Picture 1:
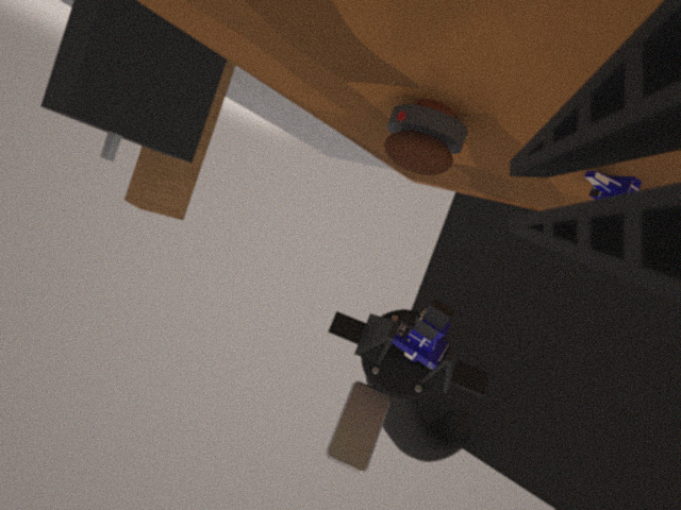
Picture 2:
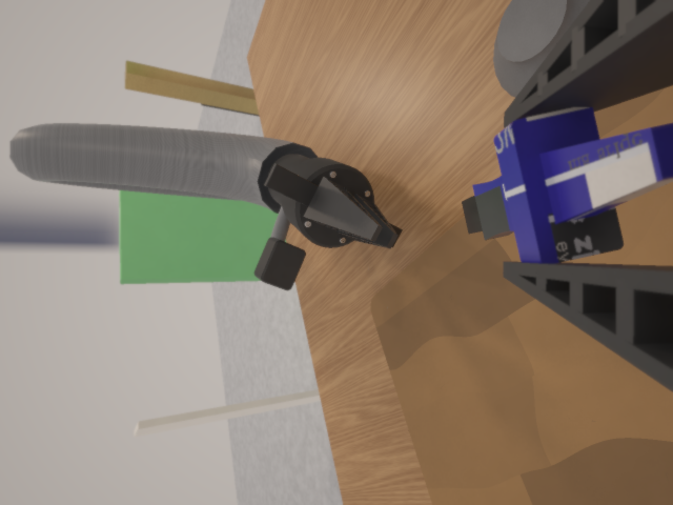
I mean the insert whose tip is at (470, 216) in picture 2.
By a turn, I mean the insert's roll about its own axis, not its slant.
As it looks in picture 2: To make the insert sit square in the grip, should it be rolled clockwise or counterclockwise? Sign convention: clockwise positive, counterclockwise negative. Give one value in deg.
12

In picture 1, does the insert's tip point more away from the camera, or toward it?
toward

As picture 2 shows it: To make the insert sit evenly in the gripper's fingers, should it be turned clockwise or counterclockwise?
clockwise
